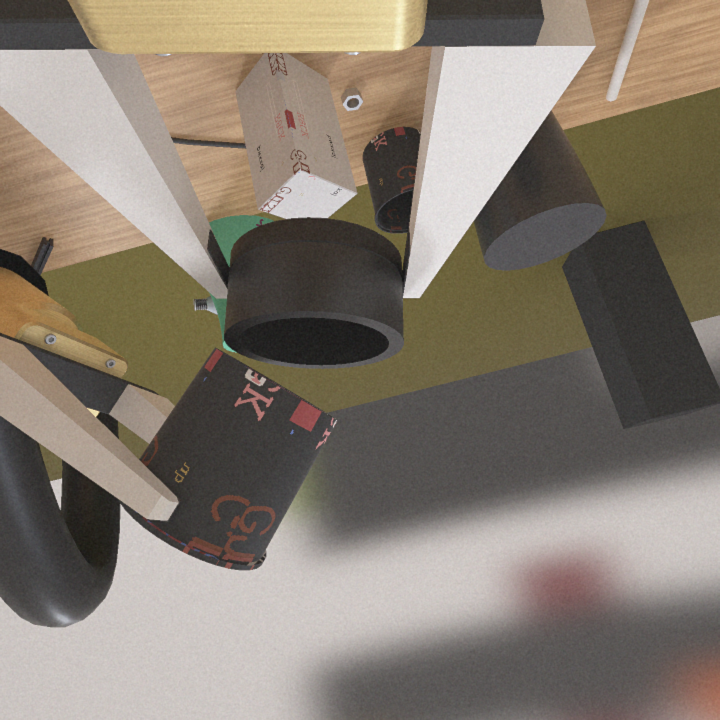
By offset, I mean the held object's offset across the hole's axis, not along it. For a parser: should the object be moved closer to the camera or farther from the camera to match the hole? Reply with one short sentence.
It should be moved closer to the camera.

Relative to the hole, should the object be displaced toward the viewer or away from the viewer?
Toward the viewer

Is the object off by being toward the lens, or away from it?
Away from the lens, 7 mm.

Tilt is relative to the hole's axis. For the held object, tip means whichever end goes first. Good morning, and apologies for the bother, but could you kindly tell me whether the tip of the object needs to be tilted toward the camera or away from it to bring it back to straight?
Away

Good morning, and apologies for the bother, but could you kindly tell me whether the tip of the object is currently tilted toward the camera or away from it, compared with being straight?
Toward

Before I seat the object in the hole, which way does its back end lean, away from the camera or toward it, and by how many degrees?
Away from the camera, by 14 degrees.

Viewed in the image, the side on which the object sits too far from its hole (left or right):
Left

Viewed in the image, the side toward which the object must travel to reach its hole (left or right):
Right

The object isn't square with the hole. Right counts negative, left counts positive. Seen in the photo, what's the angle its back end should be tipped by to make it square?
-29°

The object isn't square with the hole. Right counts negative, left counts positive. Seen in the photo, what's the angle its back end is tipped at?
29°

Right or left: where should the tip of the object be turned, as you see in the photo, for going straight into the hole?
left
